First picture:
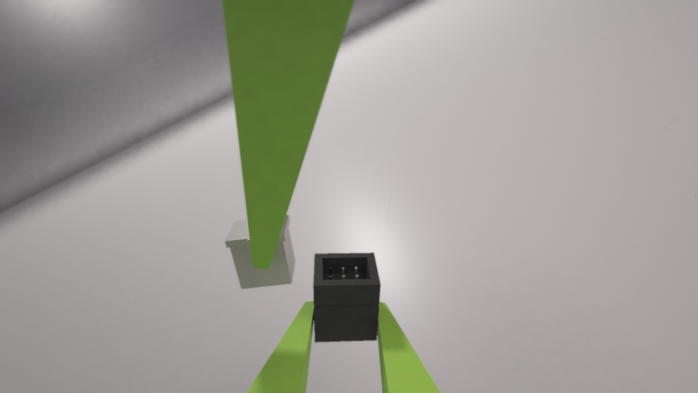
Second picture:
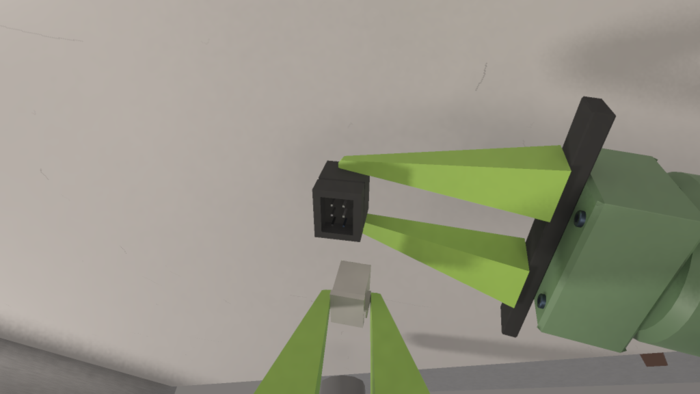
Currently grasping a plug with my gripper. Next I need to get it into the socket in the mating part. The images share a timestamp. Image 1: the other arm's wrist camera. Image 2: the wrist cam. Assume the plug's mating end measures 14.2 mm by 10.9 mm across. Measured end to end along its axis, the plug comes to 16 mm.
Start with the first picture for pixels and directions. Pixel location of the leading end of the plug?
[269, 275]
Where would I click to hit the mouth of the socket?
[345, 268]
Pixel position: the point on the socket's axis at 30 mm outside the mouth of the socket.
[347, 181]
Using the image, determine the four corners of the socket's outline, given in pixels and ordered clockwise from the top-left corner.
[322, 258], [367, 257], [370, 279], [322, 279]
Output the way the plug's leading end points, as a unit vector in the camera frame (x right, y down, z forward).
[0.11, 0.90, 0.41]
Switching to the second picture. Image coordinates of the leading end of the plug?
[355, 275]
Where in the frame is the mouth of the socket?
[336, 216]
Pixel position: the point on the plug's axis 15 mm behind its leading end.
[347, 308]
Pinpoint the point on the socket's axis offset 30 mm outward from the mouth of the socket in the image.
[315, 275]
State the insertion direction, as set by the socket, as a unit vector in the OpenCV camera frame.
[0.17, -0.51, 0.84]
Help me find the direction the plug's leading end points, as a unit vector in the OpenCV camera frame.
[0.20, -0.61, 0.76]
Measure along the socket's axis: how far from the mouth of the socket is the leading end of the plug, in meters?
0.003 m
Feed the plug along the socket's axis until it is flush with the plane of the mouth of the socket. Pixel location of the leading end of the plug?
[357, 268]
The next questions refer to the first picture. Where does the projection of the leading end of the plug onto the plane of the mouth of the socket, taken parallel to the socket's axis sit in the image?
[270, 284]
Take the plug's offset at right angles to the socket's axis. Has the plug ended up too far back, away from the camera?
No
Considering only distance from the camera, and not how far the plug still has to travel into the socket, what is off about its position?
It is too close to the camera
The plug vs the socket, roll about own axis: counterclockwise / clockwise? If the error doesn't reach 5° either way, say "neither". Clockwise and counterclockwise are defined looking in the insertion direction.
neither
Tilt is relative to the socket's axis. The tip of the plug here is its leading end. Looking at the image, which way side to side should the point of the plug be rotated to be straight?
Left
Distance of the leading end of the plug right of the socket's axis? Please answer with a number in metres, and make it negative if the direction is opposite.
-0.023
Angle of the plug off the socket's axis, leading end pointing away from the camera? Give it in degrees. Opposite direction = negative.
-2.0
